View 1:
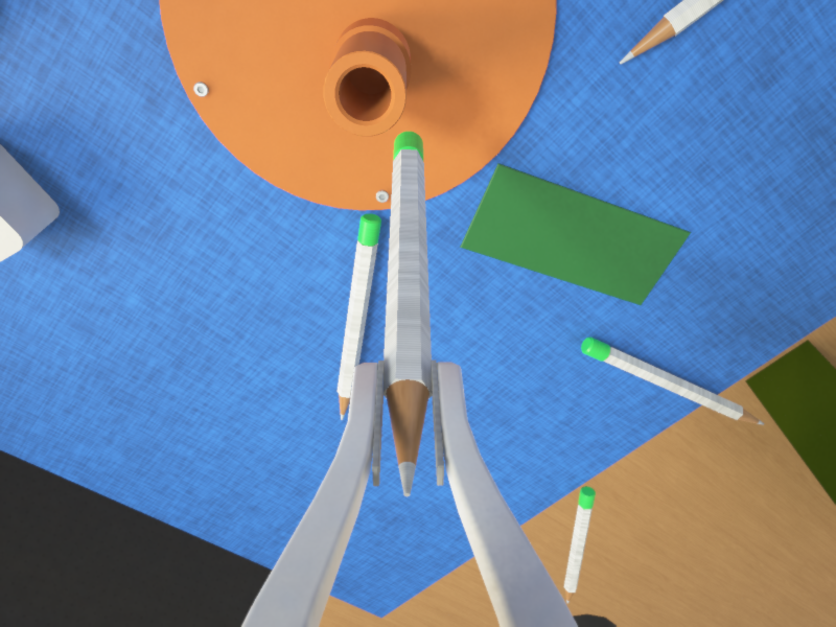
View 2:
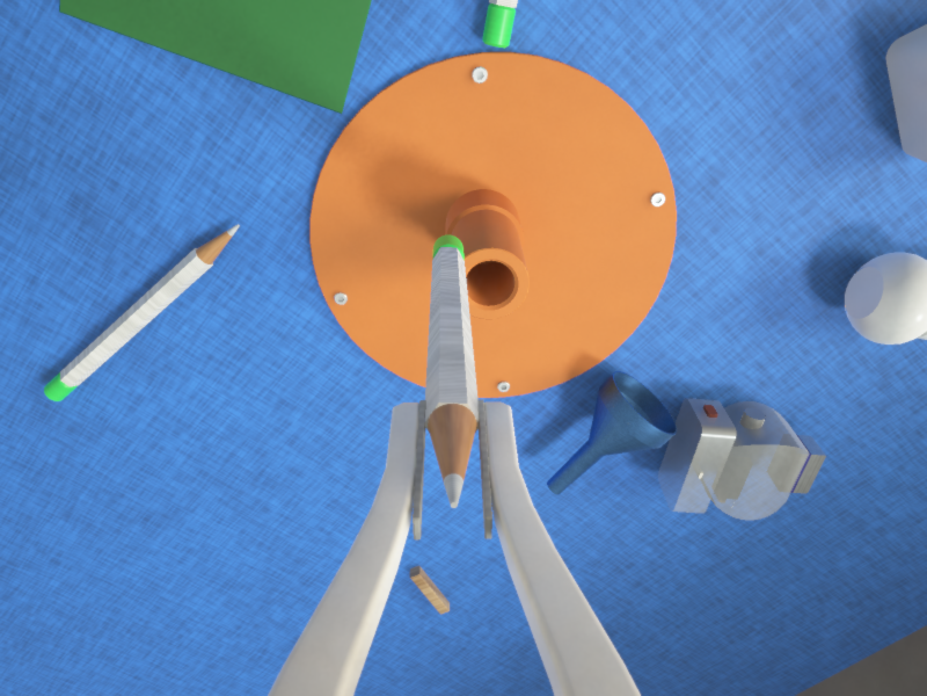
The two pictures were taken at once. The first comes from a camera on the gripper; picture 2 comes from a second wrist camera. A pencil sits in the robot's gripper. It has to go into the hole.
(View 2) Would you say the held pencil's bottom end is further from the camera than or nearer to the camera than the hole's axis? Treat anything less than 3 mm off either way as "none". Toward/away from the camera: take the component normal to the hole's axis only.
Nearer
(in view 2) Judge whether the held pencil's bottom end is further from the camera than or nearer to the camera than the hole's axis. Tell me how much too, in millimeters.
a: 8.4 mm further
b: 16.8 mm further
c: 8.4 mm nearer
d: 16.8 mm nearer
d
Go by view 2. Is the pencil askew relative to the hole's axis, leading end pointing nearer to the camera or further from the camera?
Further
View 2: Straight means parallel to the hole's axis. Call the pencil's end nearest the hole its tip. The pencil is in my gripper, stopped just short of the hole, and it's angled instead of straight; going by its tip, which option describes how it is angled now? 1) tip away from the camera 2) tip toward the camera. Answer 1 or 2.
1
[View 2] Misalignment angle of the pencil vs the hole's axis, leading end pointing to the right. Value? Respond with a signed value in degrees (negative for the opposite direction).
-1
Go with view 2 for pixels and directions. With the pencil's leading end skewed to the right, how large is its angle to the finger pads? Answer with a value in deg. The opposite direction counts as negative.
0
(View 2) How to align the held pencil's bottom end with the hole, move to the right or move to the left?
Right
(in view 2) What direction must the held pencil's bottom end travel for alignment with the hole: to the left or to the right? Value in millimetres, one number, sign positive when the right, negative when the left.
14.0
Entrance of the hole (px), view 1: (364, 95)
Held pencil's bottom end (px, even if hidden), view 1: (408, 143)
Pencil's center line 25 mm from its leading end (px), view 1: (408, 177)
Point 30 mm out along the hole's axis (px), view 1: (359, 120)
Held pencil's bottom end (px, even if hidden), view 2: (448, 248)
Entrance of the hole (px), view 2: (490, 285)
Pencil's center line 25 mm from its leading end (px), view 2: (448, 270)
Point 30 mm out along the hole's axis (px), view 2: (495, 325)
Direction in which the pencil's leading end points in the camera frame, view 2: [-0.02, -0.40, 0.91]
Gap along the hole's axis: 3.6 mm
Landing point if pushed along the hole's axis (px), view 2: (448, 244)
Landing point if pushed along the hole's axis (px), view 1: (408, 140)
